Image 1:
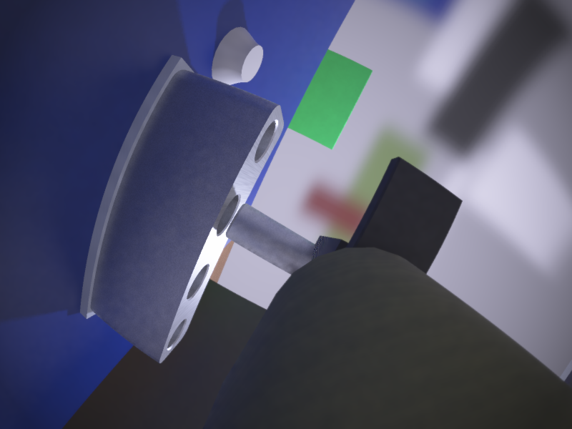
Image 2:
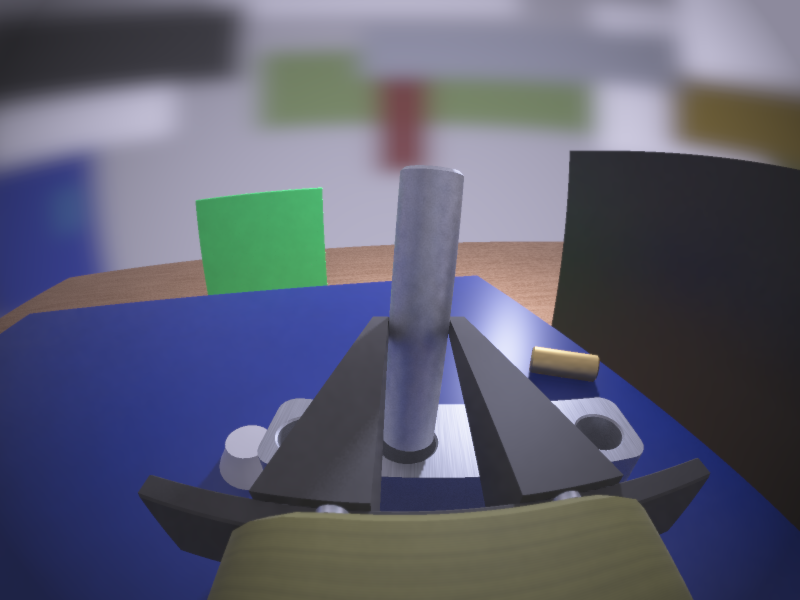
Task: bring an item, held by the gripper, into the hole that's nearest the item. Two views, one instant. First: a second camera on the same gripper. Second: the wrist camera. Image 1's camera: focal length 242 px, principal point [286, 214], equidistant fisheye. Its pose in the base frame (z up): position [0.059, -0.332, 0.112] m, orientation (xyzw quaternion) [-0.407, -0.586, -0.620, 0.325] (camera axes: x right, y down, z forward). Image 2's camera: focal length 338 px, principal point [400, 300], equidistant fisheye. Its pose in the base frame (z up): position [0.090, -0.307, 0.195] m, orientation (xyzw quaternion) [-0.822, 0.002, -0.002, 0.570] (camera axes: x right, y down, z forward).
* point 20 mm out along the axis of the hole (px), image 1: [257, 230]
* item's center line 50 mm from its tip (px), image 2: [417, 338]
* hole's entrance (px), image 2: [407, 441]
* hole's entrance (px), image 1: [228, 215]

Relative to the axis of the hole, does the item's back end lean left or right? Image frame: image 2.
right

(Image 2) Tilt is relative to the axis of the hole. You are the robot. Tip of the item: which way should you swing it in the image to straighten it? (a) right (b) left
a
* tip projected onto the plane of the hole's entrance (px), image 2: [407, 443]
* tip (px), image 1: [234, 219]

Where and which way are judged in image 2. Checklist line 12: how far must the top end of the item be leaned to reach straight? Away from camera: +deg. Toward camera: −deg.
-6.7°

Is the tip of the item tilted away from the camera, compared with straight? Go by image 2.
No
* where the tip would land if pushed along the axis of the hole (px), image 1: [228, 215]
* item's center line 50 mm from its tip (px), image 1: [303, 259]
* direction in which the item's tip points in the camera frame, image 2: [-0.08, 0.97, 0.24]
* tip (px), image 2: [407, 437]

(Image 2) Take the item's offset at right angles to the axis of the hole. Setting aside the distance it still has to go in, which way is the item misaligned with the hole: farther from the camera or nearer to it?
Nearer
